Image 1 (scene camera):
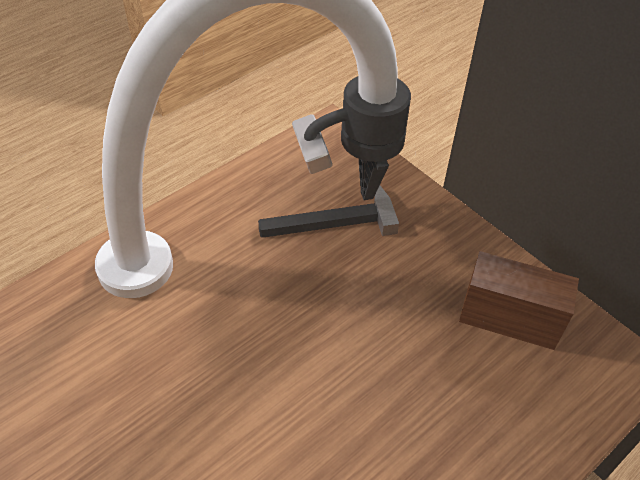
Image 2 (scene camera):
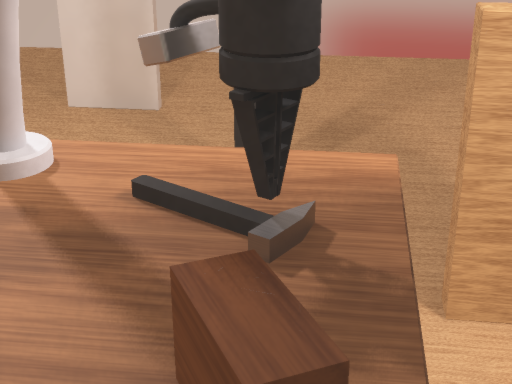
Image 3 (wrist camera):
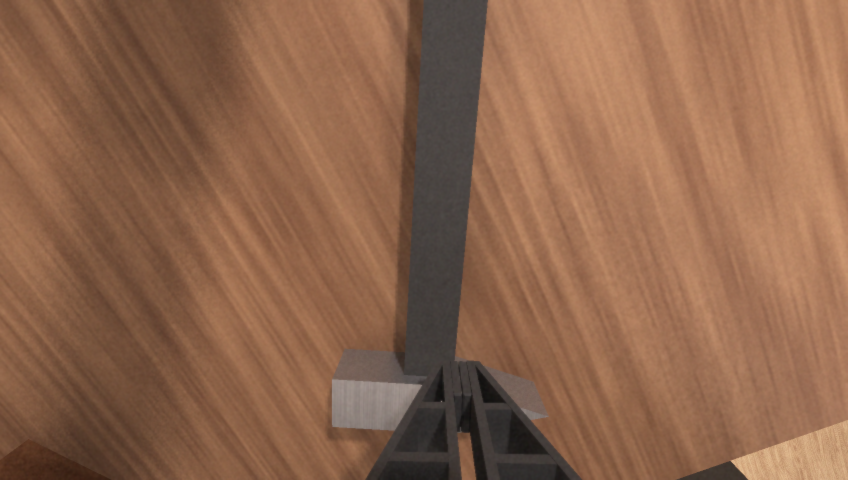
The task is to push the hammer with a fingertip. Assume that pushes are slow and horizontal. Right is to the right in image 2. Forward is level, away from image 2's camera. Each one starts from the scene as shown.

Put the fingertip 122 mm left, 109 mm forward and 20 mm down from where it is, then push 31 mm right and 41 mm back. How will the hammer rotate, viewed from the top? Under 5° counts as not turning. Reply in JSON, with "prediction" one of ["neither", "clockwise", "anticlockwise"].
{"prediction": "neither"}

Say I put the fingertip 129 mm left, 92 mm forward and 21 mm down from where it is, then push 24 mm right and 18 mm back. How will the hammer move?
It slides along with almost no turn.

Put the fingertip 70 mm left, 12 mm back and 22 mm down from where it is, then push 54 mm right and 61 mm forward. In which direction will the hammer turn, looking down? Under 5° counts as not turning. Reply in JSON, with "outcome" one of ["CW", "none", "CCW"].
{"outcome": "CW"}

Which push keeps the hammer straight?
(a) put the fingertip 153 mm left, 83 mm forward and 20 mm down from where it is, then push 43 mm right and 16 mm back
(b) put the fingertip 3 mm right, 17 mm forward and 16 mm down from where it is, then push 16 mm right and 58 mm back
(a)

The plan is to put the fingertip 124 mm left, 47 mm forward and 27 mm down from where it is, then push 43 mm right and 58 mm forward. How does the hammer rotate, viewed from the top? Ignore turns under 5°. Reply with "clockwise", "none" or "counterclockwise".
clockwise

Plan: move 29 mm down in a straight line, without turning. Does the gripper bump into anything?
Yes.

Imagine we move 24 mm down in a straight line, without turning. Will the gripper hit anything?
Yes

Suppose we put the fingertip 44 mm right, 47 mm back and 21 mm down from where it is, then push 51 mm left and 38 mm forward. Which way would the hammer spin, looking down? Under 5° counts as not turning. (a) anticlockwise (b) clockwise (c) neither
c

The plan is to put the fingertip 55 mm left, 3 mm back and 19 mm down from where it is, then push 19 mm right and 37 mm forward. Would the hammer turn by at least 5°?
Yes

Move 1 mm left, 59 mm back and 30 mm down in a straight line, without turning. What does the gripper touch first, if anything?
The hammer

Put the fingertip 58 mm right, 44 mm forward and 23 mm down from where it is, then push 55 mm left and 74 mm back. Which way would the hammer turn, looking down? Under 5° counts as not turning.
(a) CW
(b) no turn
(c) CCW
a
